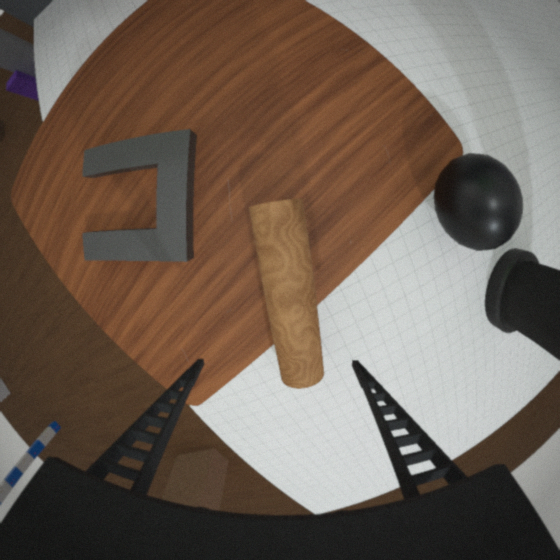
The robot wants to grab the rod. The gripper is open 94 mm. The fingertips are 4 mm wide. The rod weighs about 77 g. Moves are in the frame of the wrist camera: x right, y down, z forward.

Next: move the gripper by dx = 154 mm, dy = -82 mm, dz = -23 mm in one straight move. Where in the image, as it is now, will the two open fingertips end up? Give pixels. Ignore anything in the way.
(451, 231) and (530, 243)

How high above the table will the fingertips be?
52 mm

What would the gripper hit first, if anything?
Nothing
